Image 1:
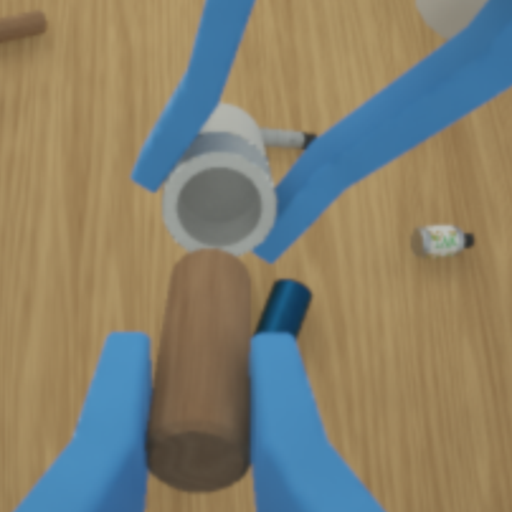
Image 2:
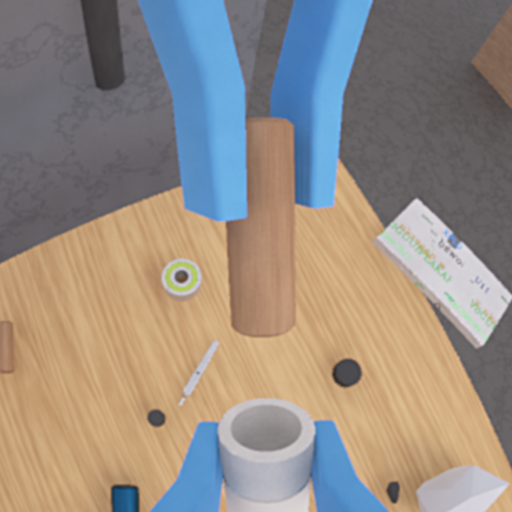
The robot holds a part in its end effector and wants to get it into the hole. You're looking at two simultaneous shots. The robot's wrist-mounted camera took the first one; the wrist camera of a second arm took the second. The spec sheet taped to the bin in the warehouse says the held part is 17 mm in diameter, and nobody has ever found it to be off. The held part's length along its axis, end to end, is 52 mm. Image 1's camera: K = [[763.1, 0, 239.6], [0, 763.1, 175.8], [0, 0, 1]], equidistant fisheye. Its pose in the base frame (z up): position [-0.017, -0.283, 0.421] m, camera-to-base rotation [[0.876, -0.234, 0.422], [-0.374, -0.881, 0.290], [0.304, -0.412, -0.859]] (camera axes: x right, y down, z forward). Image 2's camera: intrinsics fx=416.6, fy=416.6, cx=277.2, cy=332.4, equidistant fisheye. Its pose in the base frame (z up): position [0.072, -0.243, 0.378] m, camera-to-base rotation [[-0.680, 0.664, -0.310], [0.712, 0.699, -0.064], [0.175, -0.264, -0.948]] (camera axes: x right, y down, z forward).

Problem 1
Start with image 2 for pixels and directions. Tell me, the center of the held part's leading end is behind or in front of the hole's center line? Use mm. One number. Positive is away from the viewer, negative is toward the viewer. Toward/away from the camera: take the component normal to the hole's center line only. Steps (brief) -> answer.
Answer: Image 2: tip at (263, 327), hole at (266, 426)
Image 1: tip at (210, 279), hole at (219, 207)
Let g be the gap along the axis, d the offset away from image 2's camera, and s the offset to the right in image 2
s ≈ -0.3 mm
In image 2 it looks 25.9 mm out along the axis: 0.75 g + 0.66 d = 25.9
In image 1 it looks -2.6 mm across the axis (right is positive): -0.59 d - 0.81 s = -2.6
Solving: g = 30.3 mm, d = 4.8 mm
Answer: 4.8
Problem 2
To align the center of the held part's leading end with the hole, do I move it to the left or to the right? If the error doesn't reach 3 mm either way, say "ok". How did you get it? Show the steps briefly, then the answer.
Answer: Tip at (263, 327), hole at (266, 426)
Gap along the axis ≈ 30.3 mm
Pushed straight in, it lands at (264, 416)
Its miss has a component of 1.2 px to the left
Scale that way ≈ 3.36 px/mm
Offset = 1.2 / 3.36 = 0.4 mm
Answer: ok
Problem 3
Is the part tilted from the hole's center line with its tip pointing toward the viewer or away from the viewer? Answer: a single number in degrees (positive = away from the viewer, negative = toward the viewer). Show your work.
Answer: If it were straight, the part would be seen about 62° from end-on
It's seen about 69° from end-on
Its tail end leans 69 - 62 = 7° away from the viewer, so its tip points toward the viewer
Answer: -7
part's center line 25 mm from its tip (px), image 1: (204, 354)
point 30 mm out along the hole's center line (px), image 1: (221, 260)
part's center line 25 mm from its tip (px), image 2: (260, 232)
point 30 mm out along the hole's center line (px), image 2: (265, 337)
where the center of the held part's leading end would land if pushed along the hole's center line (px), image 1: (209, 223)
